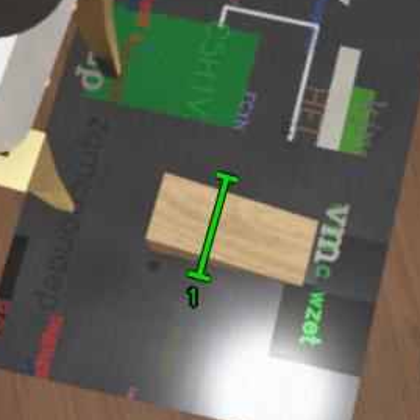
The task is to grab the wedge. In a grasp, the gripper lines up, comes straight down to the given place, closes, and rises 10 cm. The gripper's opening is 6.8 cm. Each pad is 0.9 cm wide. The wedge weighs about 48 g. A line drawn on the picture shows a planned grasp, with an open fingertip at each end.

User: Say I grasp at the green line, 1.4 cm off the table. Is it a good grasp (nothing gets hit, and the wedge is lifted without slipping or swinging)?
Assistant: Yes
